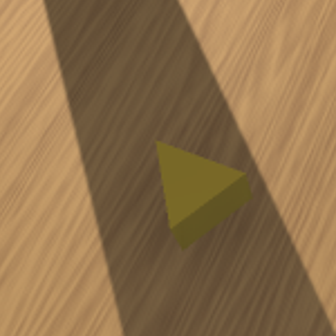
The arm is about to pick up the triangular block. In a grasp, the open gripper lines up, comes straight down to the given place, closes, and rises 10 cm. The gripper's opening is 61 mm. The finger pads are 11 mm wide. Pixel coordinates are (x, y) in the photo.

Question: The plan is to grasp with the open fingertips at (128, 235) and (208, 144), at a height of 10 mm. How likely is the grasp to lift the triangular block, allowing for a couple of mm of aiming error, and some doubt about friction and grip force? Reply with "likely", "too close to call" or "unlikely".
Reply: too close to call
